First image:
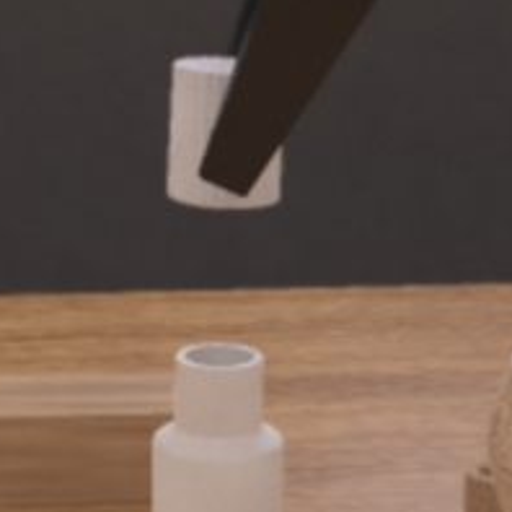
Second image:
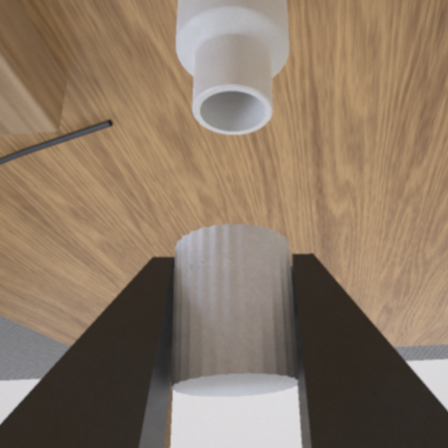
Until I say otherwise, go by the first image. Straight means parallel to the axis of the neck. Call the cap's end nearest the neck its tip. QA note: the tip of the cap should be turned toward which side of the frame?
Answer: Right

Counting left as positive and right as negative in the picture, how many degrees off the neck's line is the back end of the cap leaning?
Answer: -2°
